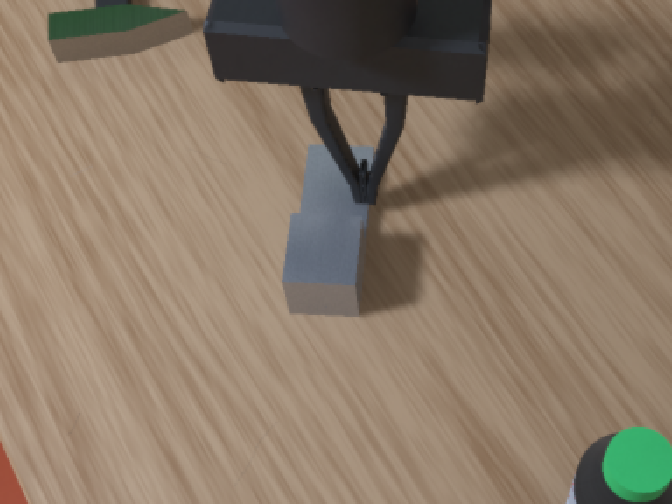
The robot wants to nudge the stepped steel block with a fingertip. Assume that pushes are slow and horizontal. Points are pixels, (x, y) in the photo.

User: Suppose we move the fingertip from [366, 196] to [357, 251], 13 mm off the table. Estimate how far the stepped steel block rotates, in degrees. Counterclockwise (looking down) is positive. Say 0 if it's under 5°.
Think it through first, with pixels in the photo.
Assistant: In the photo, it goes mostly down.
The center of mass is at [328, 244].
The push's line passes right of the center of mass.
Pushing down, right of the center of mass, turns it clockwise.
Answer: -8
